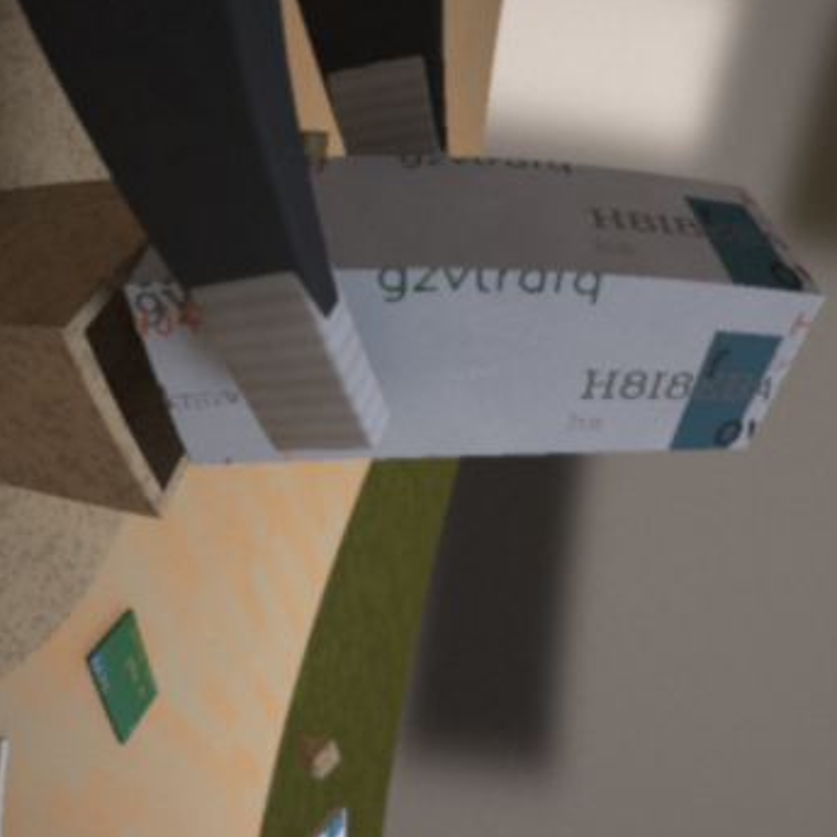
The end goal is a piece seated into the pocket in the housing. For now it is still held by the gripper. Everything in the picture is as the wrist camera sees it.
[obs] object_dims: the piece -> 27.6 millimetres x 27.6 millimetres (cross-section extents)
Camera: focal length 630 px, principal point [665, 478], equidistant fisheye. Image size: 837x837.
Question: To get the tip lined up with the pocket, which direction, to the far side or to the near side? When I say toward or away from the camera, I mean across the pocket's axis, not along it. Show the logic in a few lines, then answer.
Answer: Tip at [185, 311], pocket at [176, 344]
Gap along the axis ≈ 3.6 mm
Pushed straight in, it lands at [164, 309]
Its miss has a component of 15.3 px to the near side
Scale that way ≈ 4.02 px/mm
Offset = 15.3 / 4.02 = 3.8 mm
So: far side
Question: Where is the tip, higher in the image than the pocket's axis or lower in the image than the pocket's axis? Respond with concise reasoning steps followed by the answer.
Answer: Tip at [185, 311], pocket at [176, 344]
Gap along the axis ≈ 3.6 mm
Pushed straight in, it lands at [164, 309]
Its miss has a component of 34.1 px toward the top of the picture
Scale that way ≈ 7.69 px/mm
Offset = 34.1 / 7.69 = 4.4 mm
So: higher
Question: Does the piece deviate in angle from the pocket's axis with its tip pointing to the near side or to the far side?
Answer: near side
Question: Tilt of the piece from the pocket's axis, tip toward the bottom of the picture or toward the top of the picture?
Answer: down
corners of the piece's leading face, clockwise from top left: [199, 174], [227, 326], [186, 455], [124, 288]
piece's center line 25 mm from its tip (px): [368, 301]
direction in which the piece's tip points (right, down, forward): [-0.93, 0.04, -0.36]
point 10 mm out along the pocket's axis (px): [235, 350]
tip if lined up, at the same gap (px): [196, 346]
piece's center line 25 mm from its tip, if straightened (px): [358, 325]
